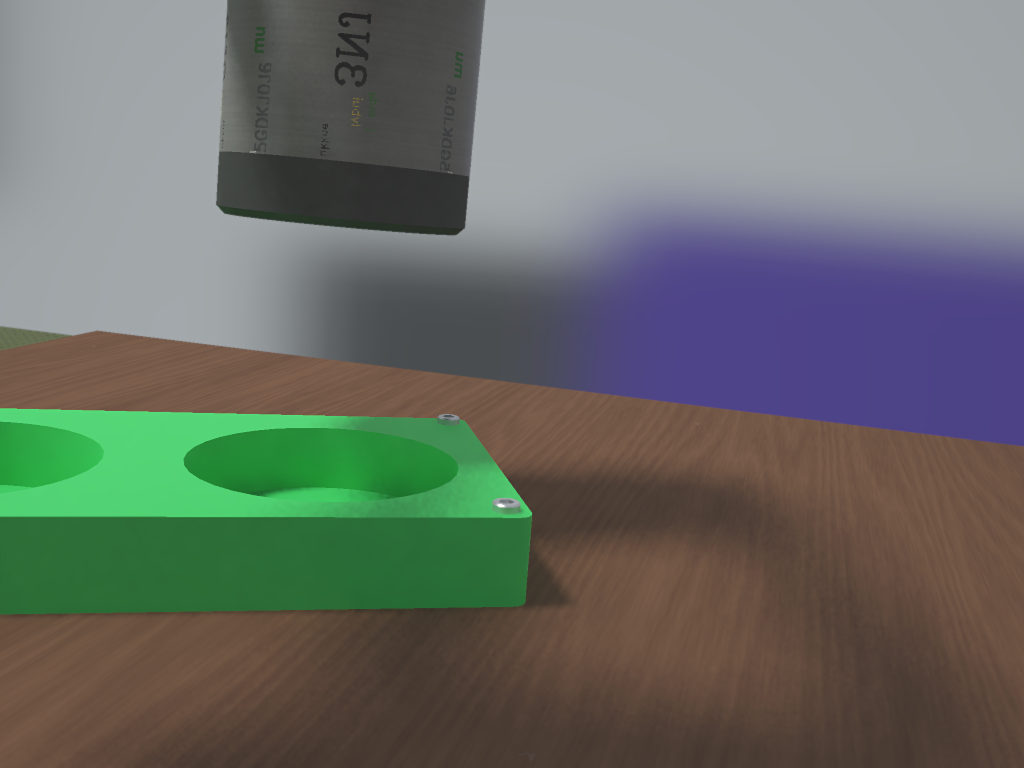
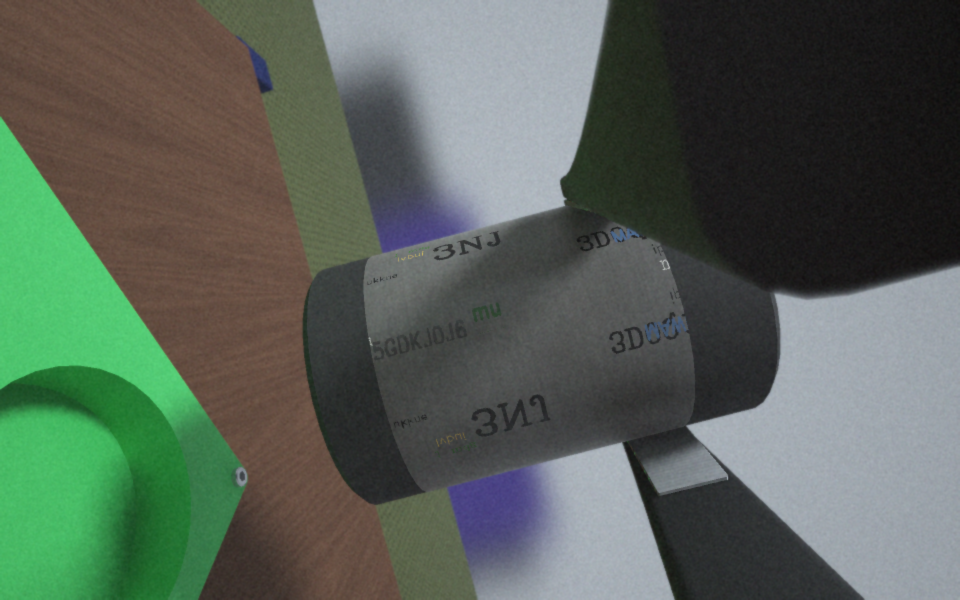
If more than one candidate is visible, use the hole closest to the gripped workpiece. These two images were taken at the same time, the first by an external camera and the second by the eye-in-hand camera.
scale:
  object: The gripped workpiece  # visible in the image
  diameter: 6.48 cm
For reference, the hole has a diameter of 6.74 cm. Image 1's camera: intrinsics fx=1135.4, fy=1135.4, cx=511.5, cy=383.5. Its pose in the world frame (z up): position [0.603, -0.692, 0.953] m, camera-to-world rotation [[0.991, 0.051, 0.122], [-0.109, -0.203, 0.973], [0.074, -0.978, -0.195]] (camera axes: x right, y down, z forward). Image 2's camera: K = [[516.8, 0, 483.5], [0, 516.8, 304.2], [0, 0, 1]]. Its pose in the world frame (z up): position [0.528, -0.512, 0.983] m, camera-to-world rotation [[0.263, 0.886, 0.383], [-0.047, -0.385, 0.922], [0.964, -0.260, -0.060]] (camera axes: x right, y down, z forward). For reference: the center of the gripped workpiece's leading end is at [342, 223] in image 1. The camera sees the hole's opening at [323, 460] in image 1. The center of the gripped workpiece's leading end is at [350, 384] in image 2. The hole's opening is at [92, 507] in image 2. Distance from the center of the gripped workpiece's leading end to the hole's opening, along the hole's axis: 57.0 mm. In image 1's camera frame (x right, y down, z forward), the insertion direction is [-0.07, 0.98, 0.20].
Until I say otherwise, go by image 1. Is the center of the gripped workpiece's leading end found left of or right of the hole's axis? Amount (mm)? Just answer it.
right, 2.0 mm

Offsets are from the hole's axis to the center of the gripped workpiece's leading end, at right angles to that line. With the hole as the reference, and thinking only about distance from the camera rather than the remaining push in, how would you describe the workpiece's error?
Further from the camera than the target

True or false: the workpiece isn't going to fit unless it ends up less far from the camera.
True

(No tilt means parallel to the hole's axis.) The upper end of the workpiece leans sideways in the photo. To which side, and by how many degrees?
Right, 2°

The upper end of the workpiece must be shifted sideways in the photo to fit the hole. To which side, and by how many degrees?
Left, 2°

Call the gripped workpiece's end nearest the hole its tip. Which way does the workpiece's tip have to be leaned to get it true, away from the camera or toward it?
Away
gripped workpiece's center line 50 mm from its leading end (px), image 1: [356, 28]
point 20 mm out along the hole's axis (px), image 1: [327, 382]
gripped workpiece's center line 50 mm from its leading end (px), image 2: [526, 339]
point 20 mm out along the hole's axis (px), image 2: [173, 486]
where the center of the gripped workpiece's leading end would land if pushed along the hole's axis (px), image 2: [159, 435]
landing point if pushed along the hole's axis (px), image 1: [332, 433]

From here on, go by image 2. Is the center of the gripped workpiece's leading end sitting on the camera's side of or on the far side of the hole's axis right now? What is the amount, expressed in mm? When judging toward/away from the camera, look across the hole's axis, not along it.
far side, 24.9 mm

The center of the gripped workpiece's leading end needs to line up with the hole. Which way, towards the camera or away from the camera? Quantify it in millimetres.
towards, 24.9 mm
